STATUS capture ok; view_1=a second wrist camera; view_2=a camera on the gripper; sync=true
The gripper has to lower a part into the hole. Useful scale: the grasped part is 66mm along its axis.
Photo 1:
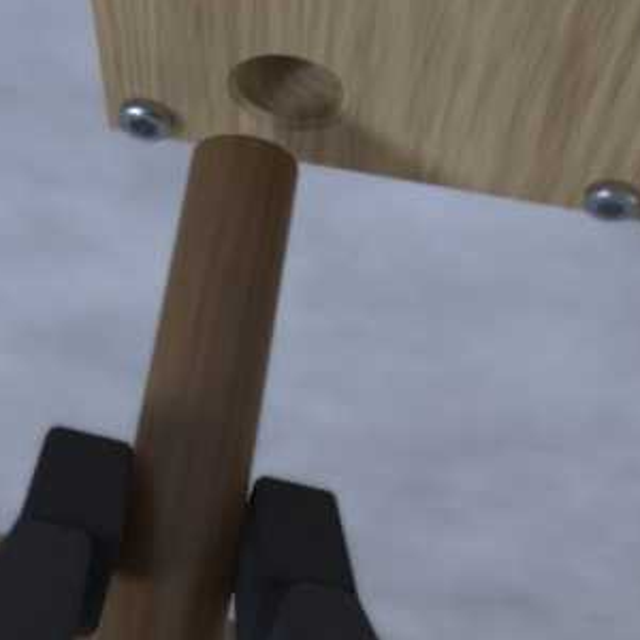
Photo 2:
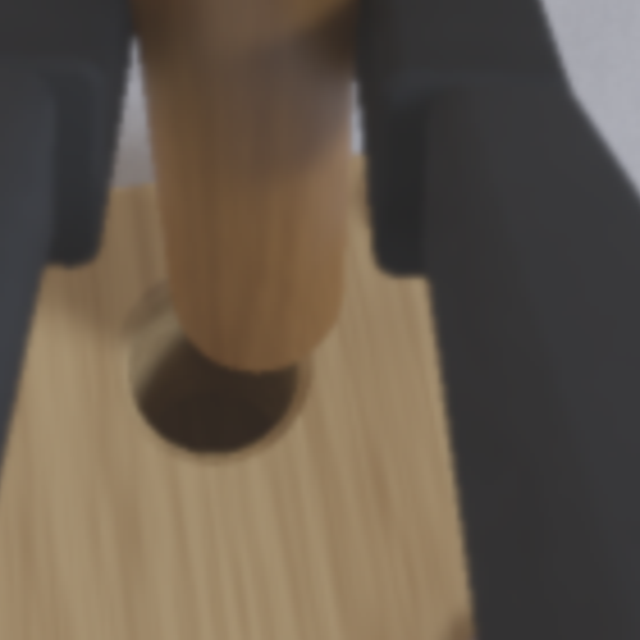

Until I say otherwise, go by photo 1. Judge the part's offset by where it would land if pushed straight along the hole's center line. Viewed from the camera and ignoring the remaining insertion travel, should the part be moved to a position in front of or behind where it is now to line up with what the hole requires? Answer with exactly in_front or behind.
in_front

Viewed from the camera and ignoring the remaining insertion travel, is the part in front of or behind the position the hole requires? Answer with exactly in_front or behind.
behind

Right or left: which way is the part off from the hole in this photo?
It's off to the left.

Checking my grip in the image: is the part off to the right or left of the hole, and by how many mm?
Left, 3 mm

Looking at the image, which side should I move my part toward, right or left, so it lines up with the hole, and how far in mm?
Right, 3 mm

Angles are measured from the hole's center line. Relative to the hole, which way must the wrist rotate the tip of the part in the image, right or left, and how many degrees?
Right, 2 degrees

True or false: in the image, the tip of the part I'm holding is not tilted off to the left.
False

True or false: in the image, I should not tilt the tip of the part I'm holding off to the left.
True
